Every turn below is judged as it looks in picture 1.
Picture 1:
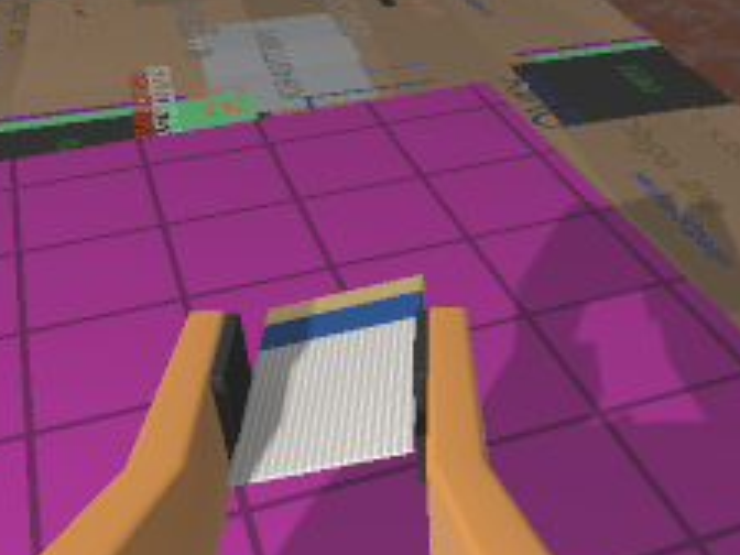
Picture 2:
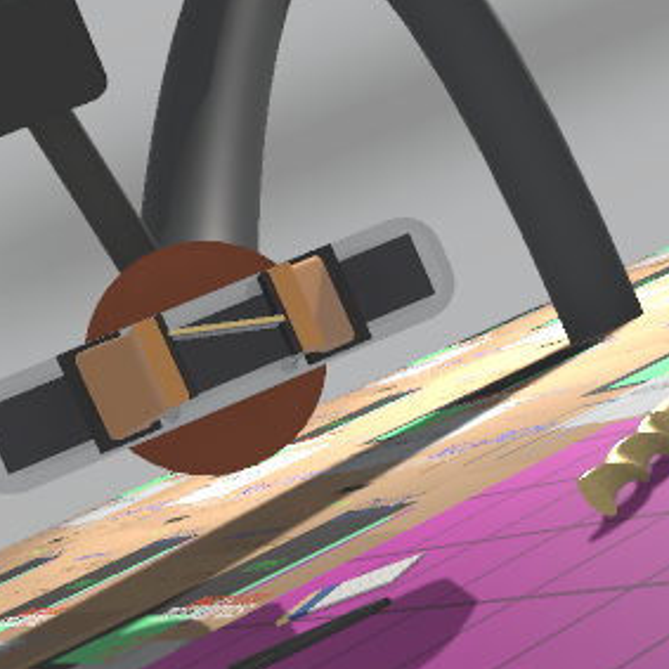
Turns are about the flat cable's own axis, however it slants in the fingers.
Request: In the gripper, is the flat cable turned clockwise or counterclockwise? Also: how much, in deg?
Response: Counterclockwise, 15°
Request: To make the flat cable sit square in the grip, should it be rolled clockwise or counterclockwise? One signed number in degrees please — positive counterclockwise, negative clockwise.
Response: -15
